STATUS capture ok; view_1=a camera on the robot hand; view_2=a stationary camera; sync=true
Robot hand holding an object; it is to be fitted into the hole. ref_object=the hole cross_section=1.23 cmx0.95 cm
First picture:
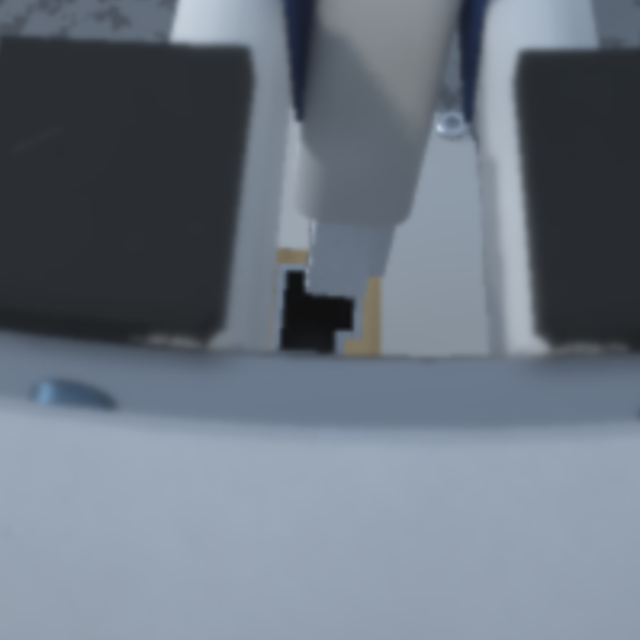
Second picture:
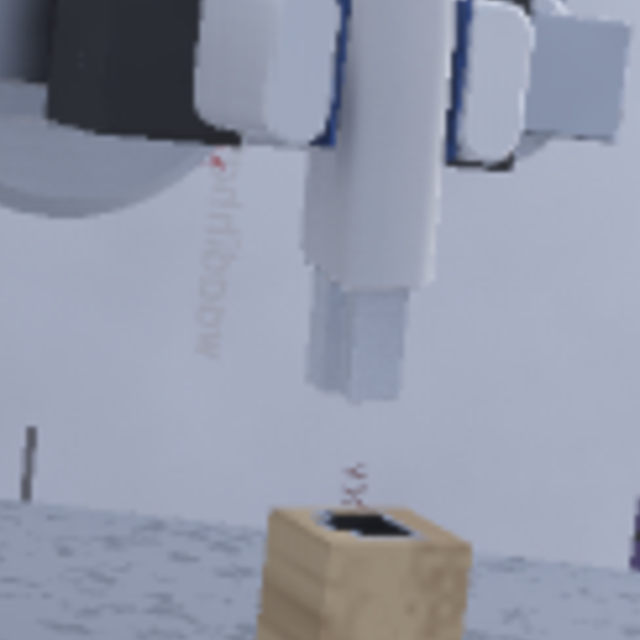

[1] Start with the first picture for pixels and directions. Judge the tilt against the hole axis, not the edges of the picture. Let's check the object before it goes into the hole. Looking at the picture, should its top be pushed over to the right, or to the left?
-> Left
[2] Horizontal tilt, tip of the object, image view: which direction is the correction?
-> Right
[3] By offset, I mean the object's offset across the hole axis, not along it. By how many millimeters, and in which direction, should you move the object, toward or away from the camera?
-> 1.6 mm away from the camera
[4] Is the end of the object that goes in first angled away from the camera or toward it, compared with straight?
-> toward
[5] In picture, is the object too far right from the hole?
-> Yes
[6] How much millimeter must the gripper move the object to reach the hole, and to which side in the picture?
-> 3.4 mm to the left
